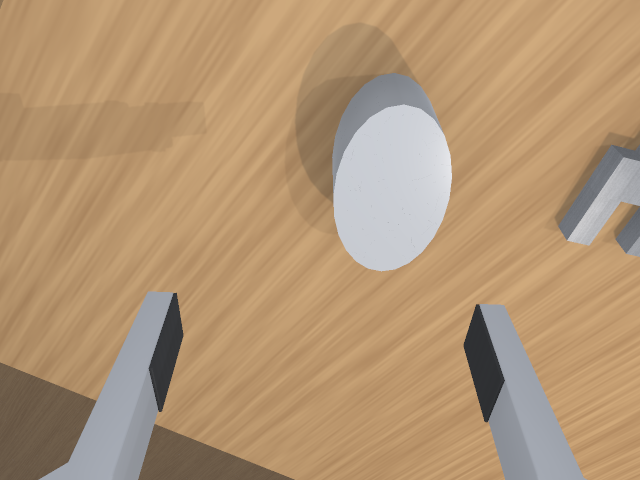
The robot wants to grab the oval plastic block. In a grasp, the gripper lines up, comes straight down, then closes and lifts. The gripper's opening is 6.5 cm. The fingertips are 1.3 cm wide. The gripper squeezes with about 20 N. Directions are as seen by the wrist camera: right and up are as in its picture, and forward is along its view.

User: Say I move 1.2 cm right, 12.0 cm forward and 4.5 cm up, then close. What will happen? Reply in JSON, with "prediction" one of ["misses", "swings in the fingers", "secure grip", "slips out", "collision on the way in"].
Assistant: {"prediction": "collision on the way in"}

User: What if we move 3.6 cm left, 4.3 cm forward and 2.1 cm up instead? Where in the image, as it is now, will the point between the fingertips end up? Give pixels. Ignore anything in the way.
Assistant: (205, 231)

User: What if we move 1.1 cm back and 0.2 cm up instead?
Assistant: (326, 320)

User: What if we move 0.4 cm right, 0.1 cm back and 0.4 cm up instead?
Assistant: (344, 300)

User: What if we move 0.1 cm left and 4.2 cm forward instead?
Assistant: (321, 298)
